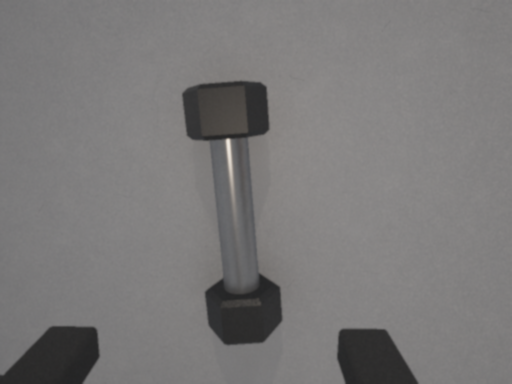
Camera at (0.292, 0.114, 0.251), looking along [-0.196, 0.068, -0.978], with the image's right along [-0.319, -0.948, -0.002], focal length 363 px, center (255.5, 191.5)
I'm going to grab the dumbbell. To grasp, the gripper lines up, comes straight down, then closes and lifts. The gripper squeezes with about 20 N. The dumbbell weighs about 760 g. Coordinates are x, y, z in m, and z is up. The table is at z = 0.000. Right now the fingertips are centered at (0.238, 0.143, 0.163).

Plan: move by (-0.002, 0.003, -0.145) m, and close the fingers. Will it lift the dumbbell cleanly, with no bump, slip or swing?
Yes
